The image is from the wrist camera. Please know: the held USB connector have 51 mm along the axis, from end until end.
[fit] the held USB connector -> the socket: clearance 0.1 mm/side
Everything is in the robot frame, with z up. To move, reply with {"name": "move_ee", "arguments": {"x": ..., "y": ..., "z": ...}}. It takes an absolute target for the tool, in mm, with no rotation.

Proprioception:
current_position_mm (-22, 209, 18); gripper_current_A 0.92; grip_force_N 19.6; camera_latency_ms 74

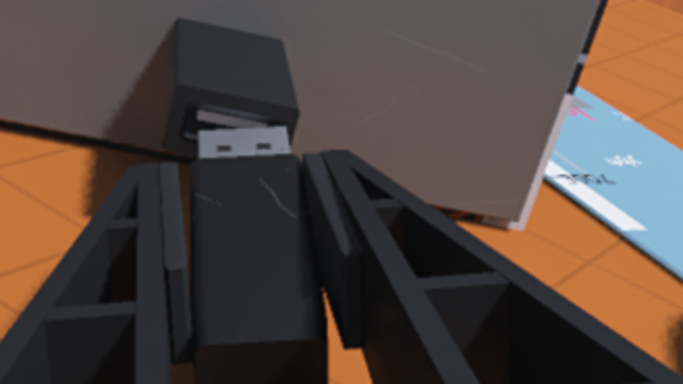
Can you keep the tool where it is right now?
{"name": "move_ee", "arguments": {"x": -22, "y": 209, "z": 18}}
